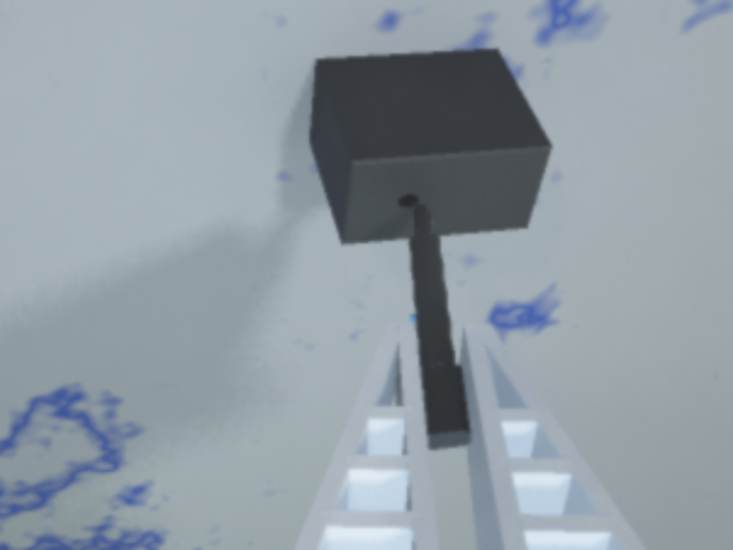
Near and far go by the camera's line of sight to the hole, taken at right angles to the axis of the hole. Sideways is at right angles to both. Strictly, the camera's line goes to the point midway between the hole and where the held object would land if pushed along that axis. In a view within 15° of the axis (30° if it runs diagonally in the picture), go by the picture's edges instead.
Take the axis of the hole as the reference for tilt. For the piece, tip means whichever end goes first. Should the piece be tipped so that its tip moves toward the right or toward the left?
Its tip should move toward the left.
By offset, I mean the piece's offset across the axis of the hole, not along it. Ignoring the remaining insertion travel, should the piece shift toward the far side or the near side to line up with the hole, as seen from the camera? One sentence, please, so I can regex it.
It should shift toward the near side.
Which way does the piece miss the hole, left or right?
right
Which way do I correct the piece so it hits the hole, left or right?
left
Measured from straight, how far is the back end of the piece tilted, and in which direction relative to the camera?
14°, toward the camera
